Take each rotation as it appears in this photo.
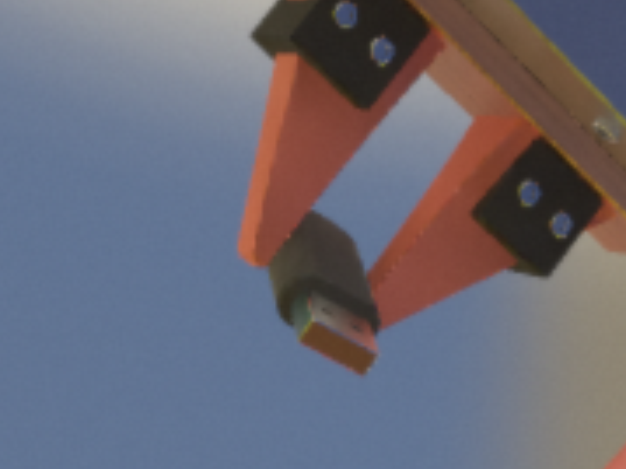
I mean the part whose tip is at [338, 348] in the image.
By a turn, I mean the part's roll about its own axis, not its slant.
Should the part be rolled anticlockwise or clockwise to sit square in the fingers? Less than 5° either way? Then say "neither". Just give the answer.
clockwise
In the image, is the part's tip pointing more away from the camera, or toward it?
toward
